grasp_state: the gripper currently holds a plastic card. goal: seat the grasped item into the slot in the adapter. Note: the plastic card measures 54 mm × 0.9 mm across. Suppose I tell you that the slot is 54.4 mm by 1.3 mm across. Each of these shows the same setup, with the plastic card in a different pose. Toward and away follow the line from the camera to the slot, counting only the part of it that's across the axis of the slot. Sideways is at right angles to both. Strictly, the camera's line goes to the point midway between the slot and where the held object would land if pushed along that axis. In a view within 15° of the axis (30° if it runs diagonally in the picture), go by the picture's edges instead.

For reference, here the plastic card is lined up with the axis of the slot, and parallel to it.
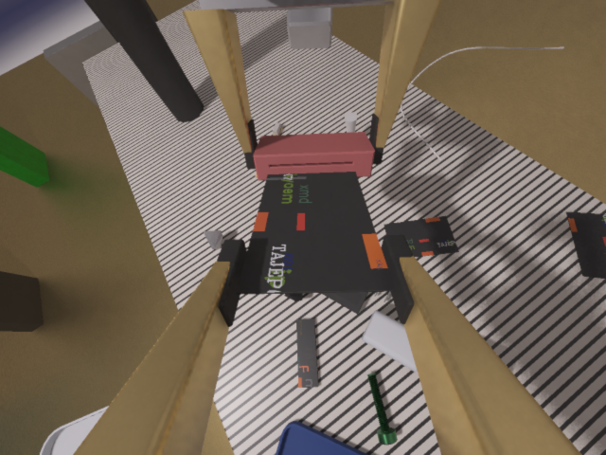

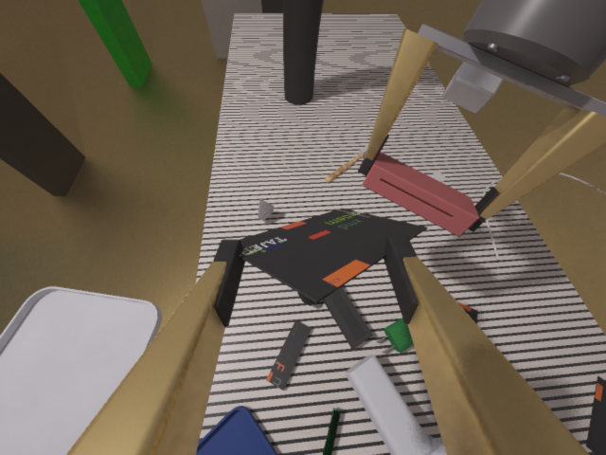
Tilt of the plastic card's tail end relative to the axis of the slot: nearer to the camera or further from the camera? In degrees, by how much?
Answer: Nearer, 11.1 deg

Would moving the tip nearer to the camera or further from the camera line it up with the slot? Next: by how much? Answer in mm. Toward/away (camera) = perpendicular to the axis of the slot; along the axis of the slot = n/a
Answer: Further, 2.0 mm

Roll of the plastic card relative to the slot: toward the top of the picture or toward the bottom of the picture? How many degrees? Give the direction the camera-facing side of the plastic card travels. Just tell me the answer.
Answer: Up, 27.5 deg

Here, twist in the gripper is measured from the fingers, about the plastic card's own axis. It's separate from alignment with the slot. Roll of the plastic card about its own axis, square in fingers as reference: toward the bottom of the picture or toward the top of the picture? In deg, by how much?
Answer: Down, 3.2 deg

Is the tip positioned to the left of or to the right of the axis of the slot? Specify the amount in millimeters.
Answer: Left, 19.9 mm

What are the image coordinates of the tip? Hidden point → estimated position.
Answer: (379, 217)

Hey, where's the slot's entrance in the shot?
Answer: (416, 198)

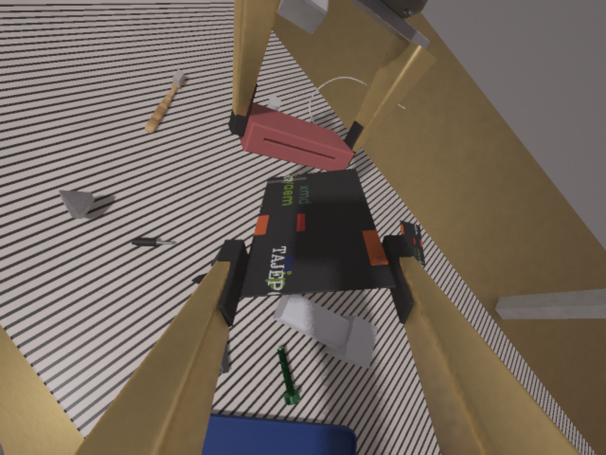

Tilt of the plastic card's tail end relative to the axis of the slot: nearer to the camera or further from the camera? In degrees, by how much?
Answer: Nearer, 17.5 deg

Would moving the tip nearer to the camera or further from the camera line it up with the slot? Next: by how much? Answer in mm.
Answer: Nearer, 2.6 mm

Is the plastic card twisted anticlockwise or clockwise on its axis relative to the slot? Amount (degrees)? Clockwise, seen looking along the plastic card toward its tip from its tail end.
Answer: Anticlockwise, 31.9 deg

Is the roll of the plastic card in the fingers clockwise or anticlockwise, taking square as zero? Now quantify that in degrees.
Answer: Anticlockwise, 4.7 deg

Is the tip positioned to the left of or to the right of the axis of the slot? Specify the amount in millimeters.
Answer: Left, 3.6 mm

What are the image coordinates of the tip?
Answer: (311, 173)

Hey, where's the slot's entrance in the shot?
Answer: (303, 150)
